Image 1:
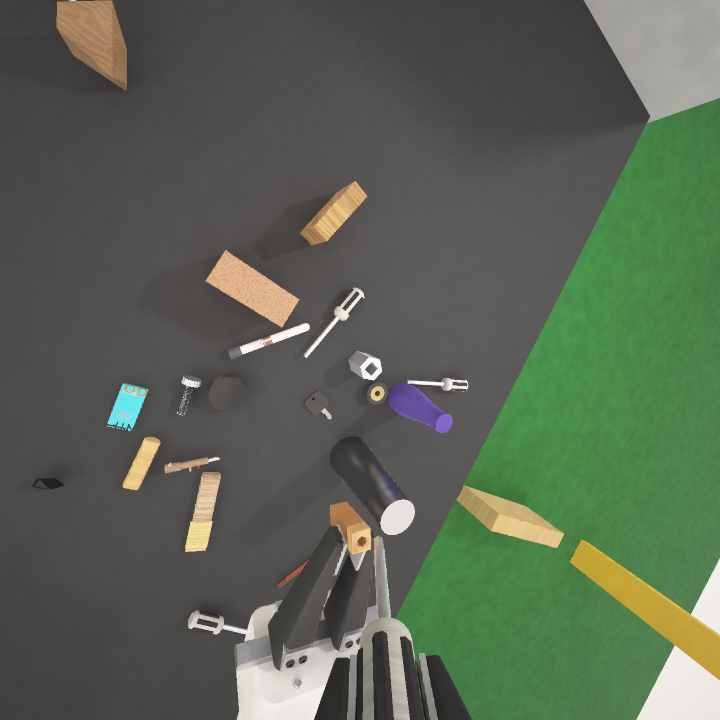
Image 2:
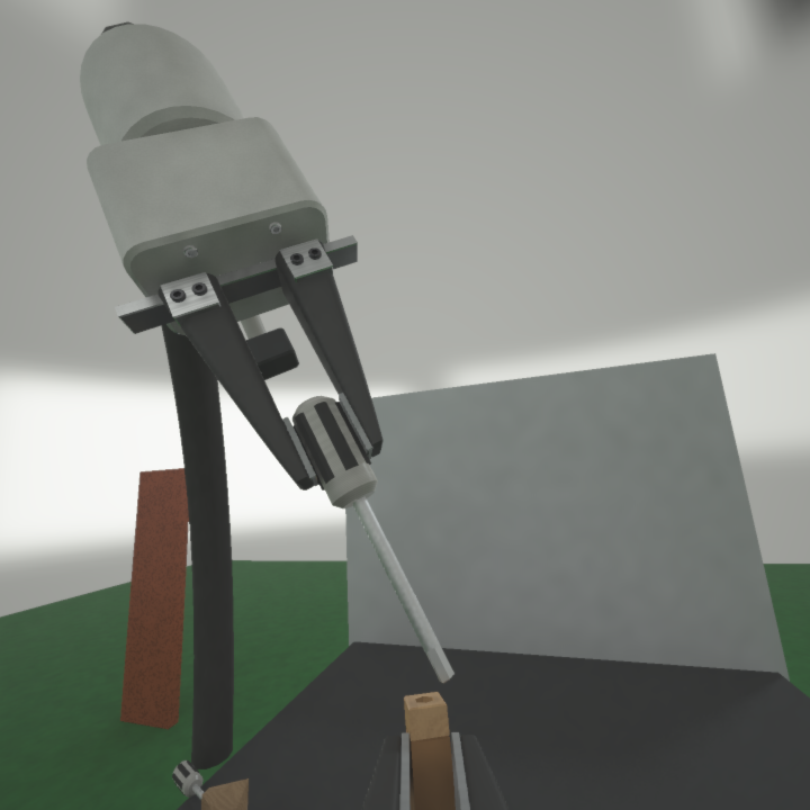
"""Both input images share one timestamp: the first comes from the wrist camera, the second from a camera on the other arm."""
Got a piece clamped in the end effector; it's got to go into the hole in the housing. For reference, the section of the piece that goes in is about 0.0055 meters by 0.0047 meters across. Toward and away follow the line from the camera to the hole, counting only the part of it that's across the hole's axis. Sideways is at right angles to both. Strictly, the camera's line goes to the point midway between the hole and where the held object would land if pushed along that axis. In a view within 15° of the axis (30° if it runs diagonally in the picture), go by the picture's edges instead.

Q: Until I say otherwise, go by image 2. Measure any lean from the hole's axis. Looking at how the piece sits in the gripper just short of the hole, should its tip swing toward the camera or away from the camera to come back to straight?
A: Its tip should swing 4° toward the camera.
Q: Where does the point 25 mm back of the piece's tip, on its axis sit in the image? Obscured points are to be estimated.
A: (409, 602)
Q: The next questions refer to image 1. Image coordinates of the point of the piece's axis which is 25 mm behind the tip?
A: (380, 569)
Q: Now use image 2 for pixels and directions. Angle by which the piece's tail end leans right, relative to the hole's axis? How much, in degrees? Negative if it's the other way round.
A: -25
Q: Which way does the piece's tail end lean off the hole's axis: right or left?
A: left
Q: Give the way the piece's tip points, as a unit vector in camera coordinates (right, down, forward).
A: [0.49, 0.82, -0.30]
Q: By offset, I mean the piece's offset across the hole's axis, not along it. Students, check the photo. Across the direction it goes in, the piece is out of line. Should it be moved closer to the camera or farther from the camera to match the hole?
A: Closer
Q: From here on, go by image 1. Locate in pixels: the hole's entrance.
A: (361, 541)
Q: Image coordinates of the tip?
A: (378, 540)
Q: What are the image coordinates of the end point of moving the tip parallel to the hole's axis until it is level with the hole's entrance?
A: (374, 536)
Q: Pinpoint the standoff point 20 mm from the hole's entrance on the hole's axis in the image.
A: (378, 561)
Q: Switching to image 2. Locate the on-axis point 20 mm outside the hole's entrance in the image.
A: (418, 626)
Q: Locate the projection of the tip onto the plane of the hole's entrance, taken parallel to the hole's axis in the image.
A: (449, 695)
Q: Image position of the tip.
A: (447, 678)
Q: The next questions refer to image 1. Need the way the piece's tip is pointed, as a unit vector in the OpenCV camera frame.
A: [0.01, -0.02, 1.00]
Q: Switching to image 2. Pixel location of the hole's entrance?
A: (424, 699)
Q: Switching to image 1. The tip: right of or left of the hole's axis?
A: right
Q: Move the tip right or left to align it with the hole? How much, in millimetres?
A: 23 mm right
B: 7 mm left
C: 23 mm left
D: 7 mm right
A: B
